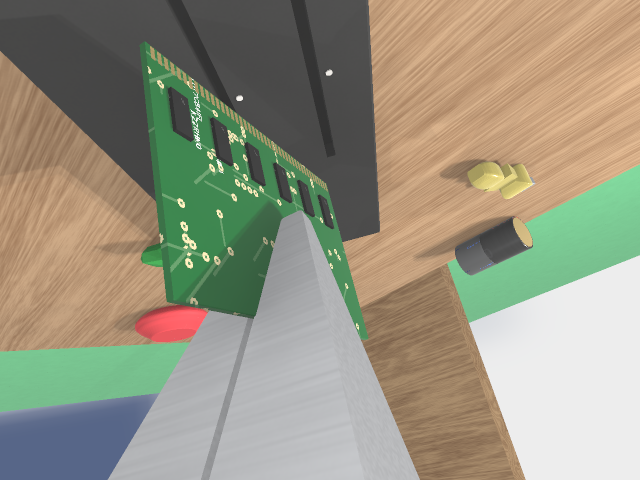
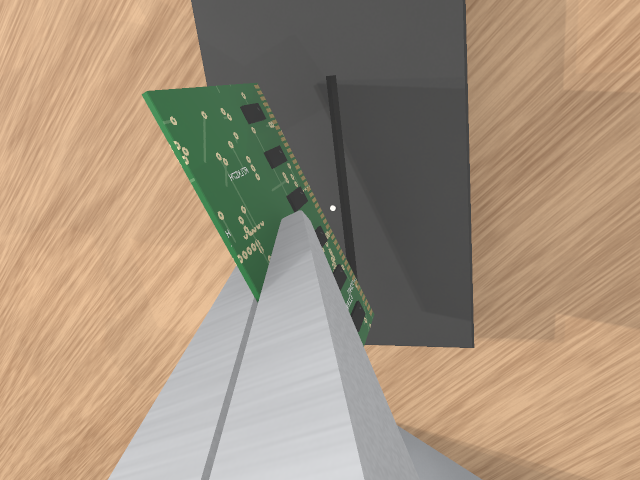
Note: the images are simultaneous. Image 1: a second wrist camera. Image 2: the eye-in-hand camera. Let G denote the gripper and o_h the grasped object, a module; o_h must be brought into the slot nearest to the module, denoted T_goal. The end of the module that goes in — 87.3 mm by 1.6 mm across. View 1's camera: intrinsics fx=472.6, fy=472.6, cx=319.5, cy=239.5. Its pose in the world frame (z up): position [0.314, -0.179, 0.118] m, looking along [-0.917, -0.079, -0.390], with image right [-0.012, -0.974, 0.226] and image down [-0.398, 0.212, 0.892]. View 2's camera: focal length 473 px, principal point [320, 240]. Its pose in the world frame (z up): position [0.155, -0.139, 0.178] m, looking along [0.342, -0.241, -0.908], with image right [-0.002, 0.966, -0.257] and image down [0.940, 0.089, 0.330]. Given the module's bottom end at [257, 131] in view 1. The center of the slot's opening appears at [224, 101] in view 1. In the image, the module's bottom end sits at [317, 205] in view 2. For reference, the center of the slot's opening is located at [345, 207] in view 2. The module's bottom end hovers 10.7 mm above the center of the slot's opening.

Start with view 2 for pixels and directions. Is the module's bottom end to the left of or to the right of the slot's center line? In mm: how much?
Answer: 7.5 mm left
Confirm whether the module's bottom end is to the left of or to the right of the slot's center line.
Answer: left
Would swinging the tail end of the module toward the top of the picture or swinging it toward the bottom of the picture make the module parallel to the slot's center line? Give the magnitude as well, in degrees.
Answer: 0°
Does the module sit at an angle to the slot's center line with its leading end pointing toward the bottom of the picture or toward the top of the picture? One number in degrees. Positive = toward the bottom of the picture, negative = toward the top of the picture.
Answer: 0
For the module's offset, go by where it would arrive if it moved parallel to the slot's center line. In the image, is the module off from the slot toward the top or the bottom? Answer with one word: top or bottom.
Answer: top
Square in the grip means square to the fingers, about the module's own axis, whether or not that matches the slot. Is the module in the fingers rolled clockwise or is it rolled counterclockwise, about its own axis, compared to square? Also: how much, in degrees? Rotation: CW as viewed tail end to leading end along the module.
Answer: 1° clockwise
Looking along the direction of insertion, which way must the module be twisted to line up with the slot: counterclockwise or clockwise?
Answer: clockwise
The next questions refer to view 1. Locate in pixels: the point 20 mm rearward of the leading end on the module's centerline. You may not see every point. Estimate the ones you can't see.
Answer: [269, 189]
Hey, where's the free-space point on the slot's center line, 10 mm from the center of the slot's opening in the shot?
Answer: [230, 128]
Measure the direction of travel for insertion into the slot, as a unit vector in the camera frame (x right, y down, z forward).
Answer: [-0.23, -0.89, 0.39]
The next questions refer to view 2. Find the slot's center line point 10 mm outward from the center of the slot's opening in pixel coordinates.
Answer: [339, 215]
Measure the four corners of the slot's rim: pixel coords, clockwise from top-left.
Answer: [325, 77], [336, 76], [361, 318], [353, 318]
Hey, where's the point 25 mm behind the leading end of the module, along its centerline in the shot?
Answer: [294, 228]
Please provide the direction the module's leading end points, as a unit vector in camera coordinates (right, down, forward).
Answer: [0.26, -0.33, 0.91]
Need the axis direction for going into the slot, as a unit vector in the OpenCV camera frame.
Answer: [0.26, -0.33, 0.91]
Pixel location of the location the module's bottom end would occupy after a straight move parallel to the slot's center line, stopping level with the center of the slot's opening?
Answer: [324, 197]
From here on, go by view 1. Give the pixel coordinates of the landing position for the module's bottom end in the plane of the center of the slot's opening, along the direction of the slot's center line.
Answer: [251, 103]
